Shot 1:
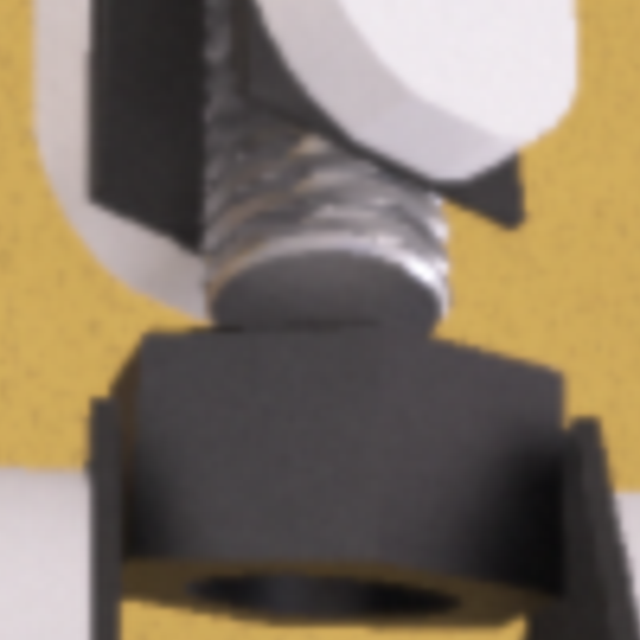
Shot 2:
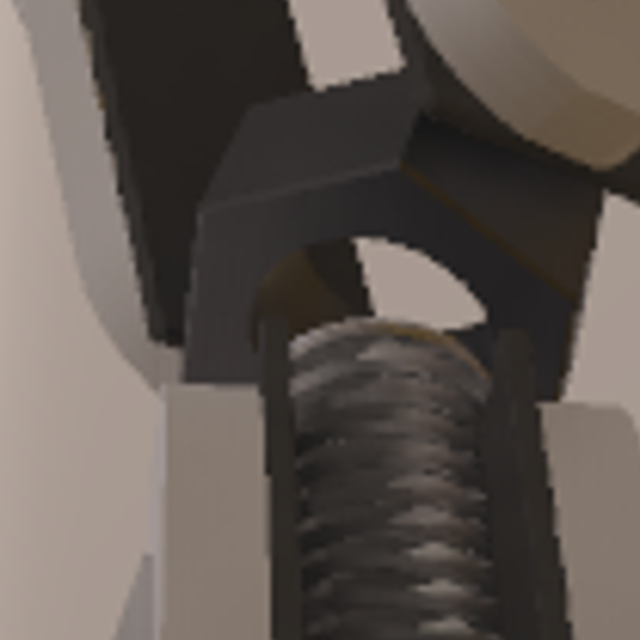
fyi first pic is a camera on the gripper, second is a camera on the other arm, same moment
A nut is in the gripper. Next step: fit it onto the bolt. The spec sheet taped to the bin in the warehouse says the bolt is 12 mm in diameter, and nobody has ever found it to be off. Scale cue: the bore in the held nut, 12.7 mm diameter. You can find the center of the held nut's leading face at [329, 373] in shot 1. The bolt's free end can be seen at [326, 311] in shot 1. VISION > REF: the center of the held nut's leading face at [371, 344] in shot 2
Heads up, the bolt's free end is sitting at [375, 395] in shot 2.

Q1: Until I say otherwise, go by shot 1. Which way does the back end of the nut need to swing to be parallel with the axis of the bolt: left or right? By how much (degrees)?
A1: 3.4 deg right
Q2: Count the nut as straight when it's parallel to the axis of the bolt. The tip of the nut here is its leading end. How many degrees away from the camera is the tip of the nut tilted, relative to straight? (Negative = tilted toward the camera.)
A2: -17.2°
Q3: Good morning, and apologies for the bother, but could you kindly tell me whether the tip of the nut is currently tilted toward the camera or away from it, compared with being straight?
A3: Toward
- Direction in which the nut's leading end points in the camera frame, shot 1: [0.07, -0.93, 0.37]
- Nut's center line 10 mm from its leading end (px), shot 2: [410, 235]
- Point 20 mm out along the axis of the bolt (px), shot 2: [364, 120]
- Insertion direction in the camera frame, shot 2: [-0.04, 0.57, -0.82]
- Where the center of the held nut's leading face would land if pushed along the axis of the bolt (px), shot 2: [373, 395]
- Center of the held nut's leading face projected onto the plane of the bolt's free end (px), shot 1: [328, 311]
